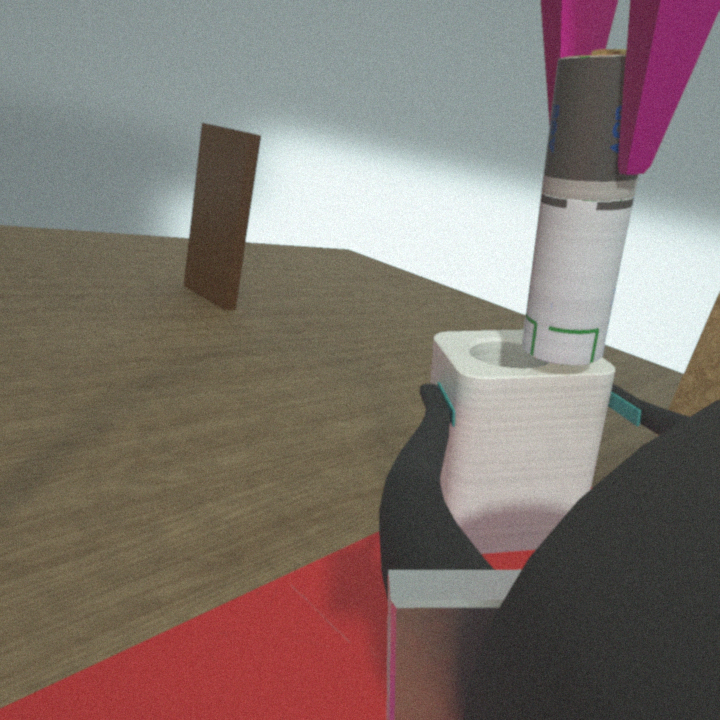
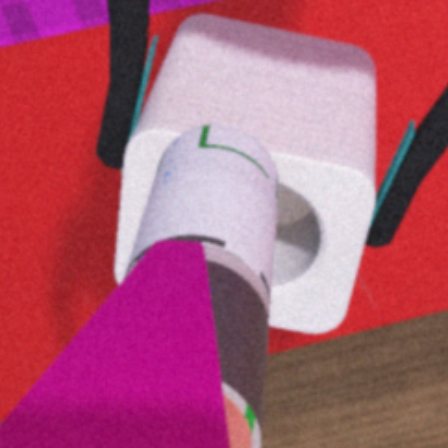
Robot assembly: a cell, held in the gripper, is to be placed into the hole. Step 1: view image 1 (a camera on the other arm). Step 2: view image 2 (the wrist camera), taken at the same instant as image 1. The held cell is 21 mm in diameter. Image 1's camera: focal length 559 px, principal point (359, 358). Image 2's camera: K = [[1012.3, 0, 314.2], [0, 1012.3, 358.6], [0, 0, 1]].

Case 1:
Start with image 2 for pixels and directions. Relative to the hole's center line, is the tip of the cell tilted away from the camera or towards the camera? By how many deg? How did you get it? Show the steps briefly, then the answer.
Tip at (218, 181)
20 mm back along its center line: (208, 236)
If it were straight, that would be at (202, 241)
The difference has a component of 6.4 px towards the camera
At about 5.43 px/mm, that's 6.4 / 5.43 = 1.2 mm
Its back end leans asin(1.2 / 20) = 3° that way, so its tip points away from the camera
Answer: 3° away

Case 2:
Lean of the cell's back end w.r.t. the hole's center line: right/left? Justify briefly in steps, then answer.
Tip at (218, 181)
20 mm back along its center line: (208, 236)
If it were straight, that would be at (202, 241)
The difference has a component of 4.6 px right
At about 6.45 px/mm, that's 4.6 / 6.45 = 0.7 mm
Its back end leans asin(0.7 / 20) = 2° that way, so its tip points left
Answer: Right

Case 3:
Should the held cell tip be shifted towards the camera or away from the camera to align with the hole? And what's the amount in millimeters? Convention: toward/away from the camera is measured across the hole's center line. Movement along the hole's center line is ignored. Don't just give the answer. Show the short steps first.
Image 2: tip at (218, 181), hole at (259, 239)
Image 1: tip at (561, 349), hole at (509, 351)
Let g be the gap along the axis, d the offset away from image 2's camera, and s the offset to the right in image 2
s ≈ -9.3 mm
In image 2 it looks -8.5 mm out along the axis: 0.53 g + 0.85 d + 0.04 s = -8.5
In image 1 it looks 2.4 mm out along the axis: 0.94 g + 0.32 d - 0.13 s = 2.4
Solving: g = 5.7 mm, d = -13.1 mm
Answer: 13.1 mm away

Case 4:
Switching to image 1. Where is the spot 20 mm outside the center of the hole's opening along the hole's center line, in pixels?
(517, 285)

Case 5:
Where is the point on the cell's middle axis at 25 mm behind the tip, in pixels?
(576, 259)

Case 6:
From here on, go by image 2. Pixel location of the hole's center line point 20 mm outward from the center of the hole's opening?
(248, 300)

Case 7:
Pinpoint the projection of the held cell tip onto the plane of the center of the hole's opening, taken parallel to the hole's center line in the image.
(222, 165)

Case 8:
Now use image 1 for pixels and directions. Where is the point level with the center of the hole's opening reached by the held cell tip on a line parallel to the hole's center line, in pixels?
(558, 368)

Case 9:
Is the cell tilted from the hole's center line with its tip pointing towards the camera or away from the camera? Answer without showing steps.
Away
